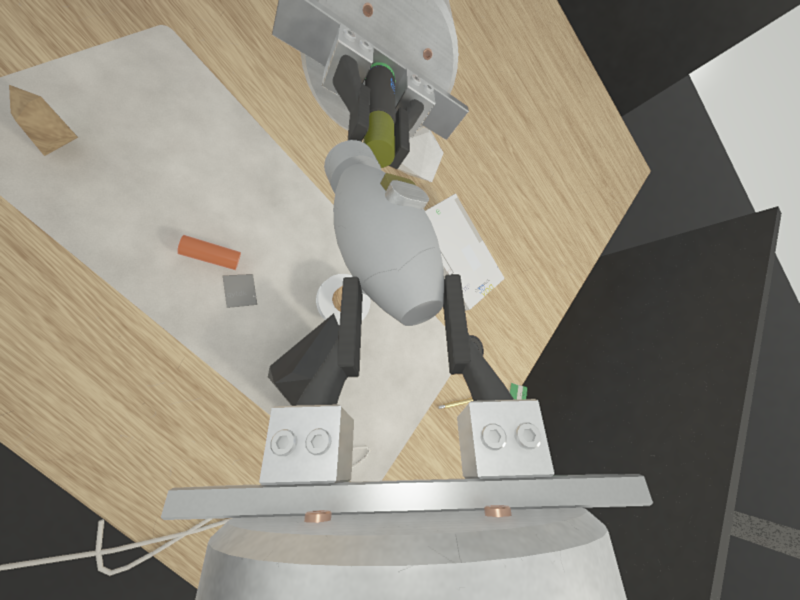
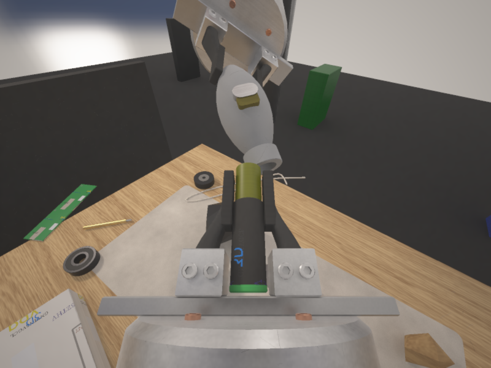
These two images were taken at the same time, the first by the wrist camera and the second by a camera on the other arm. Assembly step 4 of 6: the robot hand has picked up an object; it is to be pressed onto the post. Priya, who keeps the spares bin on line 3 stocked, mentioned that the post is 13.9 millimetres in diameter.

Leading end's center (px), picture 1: x=349, y=164
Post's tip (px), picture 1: x=378, y=154
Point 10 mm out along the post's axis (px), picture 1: x=378, y=170
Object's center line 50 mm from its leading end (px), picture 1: x=391, y=250
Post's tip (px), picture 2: x=248, y=169
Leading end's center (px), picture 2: x=265, y=168
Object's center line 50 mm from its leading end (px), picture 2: x=241, y=103
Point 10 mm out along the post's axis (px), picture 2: x=248, y=155
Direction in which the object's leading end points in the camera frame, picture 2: [0.30, 0.91, -0.29]
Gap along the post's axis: 5.7 mm
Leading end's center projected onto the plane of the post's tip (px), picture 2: x=265, y=176
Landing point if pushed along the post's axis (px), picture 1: x=350, y=155

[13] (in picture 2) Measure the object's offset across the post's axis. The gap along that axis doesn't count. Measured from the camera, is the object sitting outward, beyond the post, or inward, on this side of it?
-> Outward

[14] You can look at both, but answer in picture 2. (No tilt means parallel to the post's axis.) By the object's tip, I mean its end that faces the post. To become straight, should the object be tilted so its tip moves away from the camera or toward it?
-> It should be tilted so its tip moves toward the camera.

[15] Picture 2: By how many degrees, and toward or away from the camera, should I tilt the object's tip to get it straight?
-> 12.2 degrees, toward the camera.

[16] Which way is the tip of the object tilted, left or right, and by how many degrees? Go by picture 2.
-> Right, 17.0 degrees

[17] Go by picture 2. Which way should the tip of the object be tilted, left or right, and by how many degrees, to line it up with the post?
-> Left, 17.0 degrees
